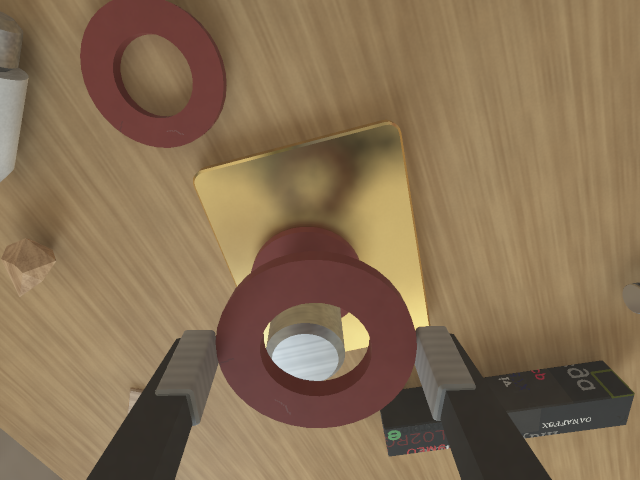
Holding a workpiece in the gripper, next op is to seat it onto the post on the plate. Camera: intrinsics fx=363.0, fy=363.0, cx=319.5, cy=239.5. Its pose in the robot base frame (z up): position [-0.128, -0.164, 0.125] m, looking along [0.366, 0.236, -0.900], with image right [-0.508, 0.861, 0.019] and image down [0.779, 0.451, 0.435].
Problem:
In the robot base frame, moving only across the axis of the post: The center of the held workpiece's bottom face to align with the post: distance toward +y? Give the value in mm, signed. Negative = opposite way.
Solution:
6.8

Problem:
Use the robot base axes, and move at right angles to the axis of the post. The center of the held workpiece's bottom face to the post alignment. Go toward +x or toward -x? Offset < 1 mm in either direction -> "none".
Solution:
+x
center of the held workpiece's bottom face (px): (316, 338)

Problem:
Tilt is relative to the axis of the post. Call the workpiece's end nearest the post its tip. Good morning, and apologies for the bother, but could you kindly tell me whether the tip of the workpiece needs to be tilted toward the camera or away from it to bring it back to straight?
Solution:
Toward

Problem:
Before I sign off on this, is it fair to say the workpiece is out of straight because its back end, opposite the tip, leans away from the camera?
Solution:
No

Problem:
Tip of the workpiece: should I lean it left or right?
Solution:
Left.

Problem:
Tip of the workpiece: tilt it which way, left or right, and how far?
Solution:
2° to the left
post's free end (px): (305, 360)
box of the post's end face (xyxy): [272, 334, 338, 384]

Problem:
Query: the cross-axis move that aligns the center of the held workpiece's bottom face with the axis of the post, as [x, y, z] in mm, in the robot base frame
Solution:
[17.4, 6.8, 0.0]

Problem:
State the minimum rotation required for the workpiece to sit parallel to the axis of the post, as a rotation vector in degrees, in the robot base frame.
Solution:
[-5, 4, 0]

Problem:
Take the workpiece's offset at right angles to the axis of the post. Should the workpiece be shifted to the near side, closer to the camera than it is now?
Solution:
No

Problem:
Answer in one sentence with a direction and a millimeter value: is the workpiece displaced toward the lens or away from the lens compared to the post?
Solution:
It is displaced 18.5 mm toward the lens.
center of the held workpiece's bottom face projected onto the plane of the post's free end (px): (315, 304)
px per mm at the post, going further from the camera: 2.8
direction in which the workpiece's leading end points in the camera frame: [0.02, -0.34, 0.94]
